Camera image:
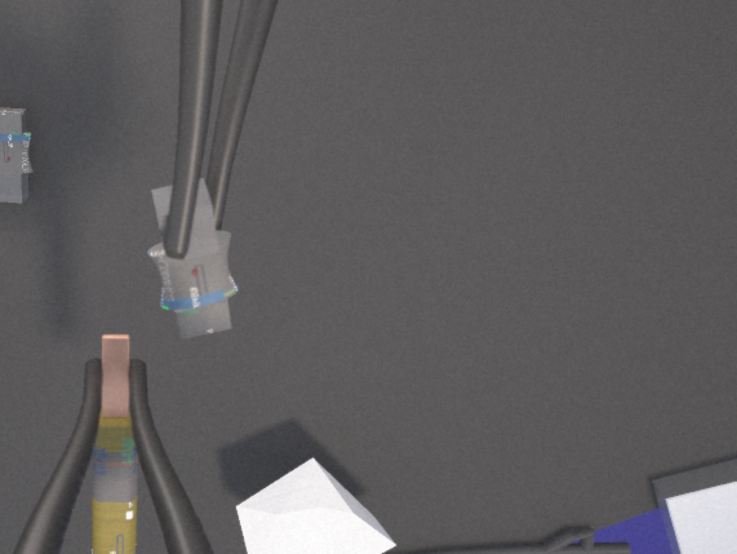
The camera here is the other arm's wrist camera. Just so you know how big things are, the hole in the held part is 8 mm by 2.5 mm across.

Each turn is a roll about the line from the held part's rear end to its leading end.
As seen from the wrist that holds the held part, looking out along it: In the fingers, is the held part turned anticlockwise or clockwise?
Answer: anticlockwise
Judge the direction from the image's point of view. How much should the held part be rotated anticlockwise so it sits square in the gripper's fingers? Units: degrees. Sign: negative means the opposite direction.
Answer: -29
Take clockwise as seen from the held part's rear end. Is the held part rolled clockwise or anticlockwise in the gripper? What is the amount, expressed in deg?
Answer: anticlockwise, 29 degrees
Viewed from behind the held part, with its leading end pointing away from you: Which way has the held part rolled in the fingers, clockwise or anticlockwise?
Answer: anticlockwise
